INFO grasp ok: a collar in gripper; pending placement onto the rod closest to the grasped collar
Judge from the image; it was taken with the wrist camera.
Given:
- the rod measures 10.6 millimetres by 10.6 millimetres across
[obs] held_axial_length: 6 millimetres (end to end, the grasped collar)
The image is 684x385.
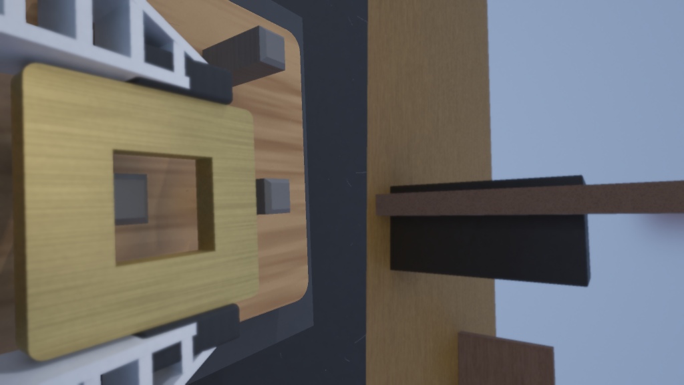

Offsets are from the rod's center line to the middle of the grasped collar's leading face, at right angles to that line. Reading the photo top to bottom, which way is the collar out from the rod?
Toward the bottom
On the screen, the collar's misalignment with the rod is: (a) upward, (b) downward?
(b) downward
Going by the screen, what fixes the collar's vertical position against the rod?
Bring it higher
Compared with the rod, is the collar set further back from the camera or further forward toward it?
Further back
